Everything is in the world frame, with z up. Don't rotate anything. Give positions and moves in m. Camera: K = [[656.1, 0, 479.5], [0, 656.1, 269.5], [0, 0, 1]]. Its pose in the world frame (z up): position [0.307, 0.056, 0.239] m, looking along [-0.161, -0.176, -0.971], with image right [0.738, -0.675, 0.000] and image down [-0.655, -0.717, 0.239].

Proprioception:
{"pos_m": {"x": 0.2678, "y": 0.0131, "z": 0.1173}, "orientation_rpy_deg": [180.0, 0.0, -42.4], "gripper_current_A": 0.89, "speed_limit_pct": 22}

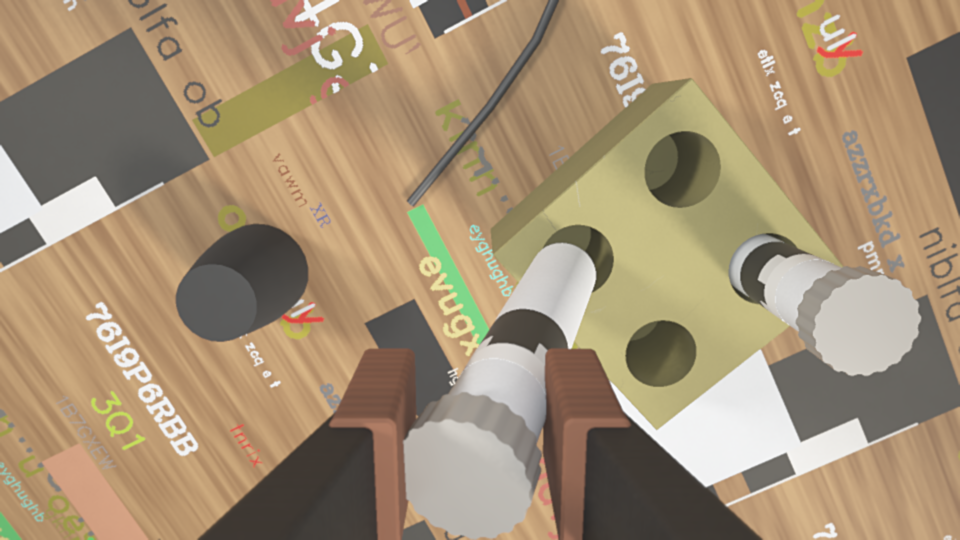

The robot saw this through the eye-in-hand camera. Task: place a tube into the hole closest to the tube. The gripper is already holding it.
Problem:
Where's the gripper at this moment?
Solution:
{"x": 0.2678, "y": 0.0131, "z": 0.1173}

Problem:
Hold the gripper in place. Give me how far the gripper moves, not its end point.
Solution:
{"x": 0.0000, "y": 0.0000, "z": 0.0000}

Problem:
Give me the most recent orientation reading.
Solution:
[180.0, 0.0, -42.4]
